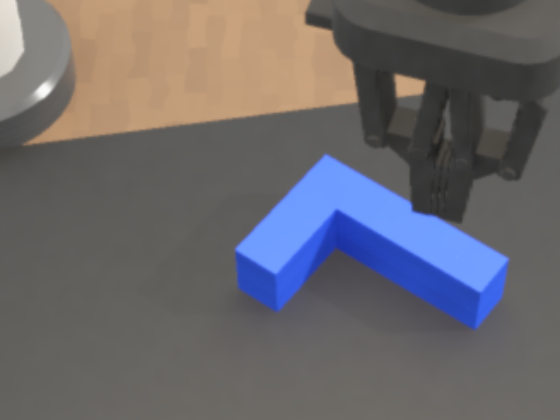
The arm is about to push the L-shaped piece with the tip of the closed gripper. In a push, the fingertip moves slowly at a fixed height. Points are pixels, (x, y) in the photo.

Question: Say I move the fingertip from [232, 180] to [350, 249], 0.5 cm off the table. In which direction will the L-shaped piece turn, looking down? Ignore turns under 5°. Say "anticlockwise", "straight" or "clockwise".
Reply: straight
